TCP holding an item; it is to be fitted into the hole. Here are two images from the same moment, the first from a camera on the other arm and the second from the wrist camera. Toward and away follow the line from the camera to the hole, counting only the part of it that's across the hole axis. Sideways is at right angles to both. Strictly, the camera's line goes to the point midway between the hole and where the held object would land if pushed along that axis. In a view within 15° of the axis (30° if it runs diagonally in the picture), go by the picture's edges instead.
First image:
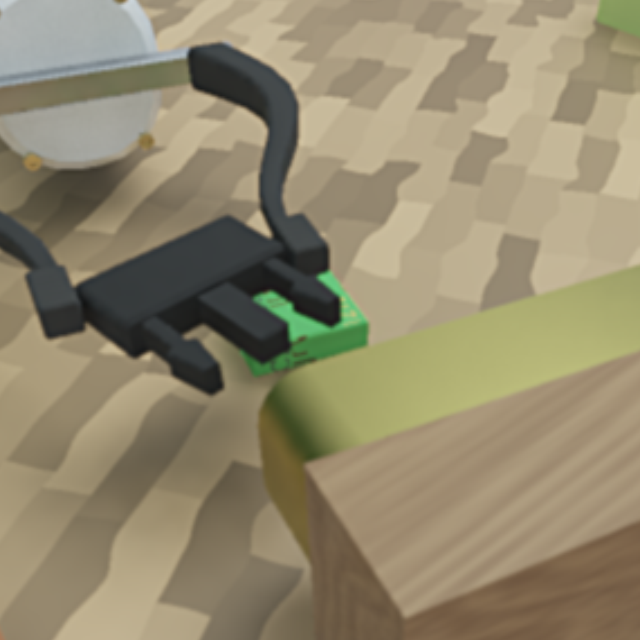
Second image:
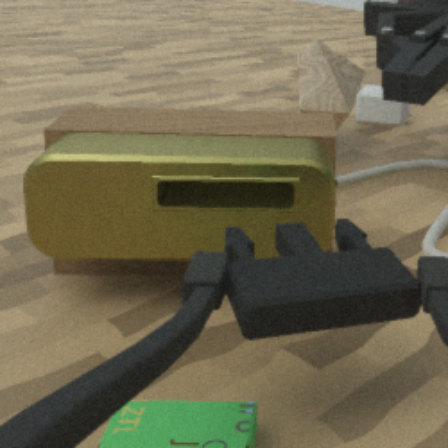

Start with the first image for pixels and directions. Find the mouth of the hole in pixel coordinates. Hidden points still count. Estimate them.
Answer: (415, 369)
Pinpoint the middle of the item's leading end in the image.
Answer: (277, 344)
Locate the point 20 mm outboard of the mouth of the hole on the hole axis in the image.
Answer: (364, 312)
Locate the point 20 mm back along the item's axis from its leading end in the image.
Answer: (214, 303)
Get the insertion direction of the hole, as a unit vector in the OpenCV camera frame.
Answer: [0.45, 0.65, -0.61]
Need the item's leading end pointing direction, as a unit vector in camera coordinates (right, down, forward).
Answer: [0.68, 0.52, -0.52]
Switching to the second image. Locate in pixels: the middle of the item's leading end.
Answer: (288, 233)
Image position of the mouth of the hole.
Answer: (226, 194)
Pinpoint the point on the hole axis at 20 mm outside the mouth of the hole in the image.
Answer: (219, 222)
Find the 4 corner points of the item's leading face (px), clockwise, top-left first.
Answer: (225, 227), (348, 218), (347, 239), (224, 249)
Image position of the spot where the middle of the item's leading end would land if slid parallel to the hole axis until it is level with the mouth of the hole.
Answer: (289, 204)
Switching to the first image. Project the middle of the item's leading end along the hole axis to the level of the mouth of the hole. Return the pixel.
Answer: (324, 410)
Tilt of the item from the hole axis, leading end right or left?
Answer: right
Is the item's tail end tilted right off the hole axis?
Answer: no
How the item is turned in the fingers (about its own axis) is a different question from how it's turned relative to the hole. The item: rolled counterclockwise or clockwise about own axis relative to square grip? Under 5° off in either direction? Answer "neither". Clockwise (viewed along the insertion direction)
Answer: neither
